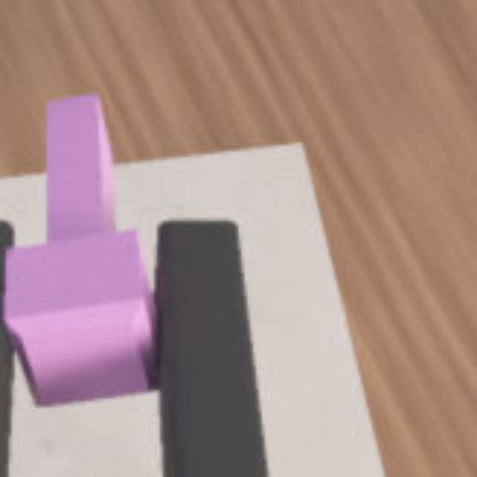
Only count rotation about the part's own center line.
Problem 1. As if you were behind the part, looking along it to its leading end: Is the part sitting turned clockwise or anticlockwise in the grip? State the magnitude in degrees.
Anticlockwise, 11°

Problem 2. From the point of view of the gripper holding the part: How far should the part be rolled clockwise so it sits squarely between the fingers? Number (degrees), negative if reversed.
11

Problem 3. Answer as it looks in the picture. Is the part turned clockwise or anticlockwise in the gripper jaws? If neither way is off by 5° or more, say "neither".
Anticlockwise
